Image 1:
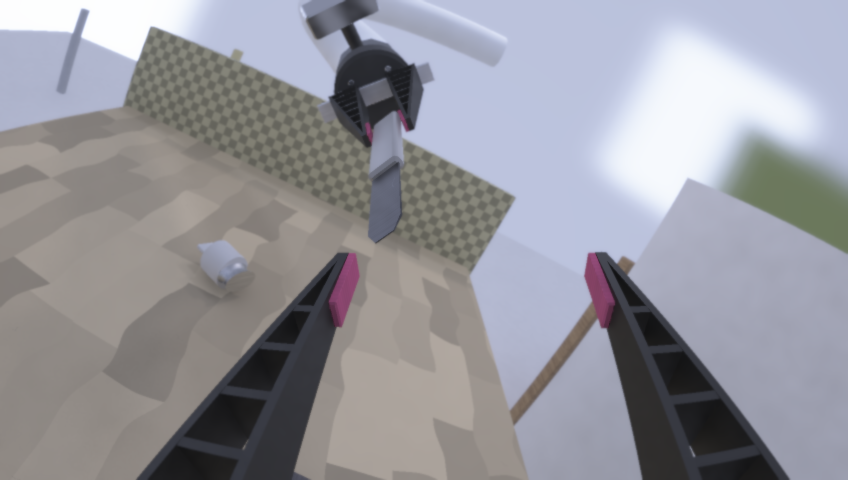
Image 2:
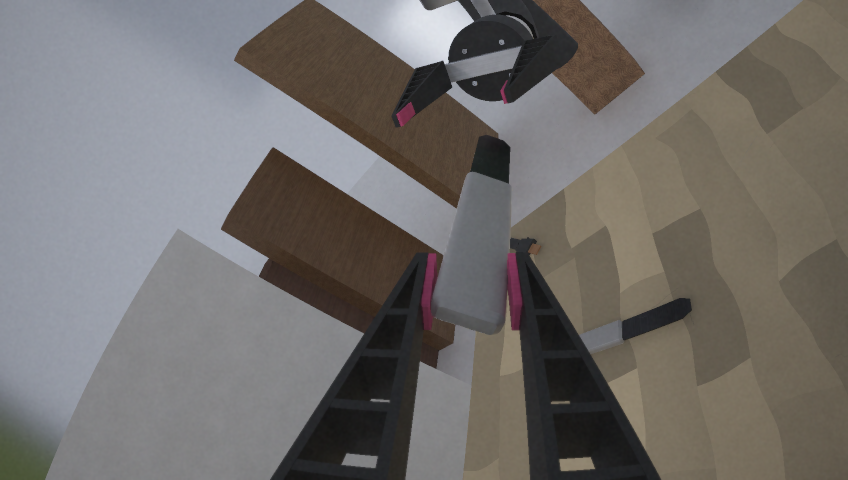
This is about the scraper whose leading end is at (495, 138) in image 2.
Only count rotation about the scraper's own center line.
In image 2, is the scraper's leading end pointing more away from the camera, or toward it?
Away
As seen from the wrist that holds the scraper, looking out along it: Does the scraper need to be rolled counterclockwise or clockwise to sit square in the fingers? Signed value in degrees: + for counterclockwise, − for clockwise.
18
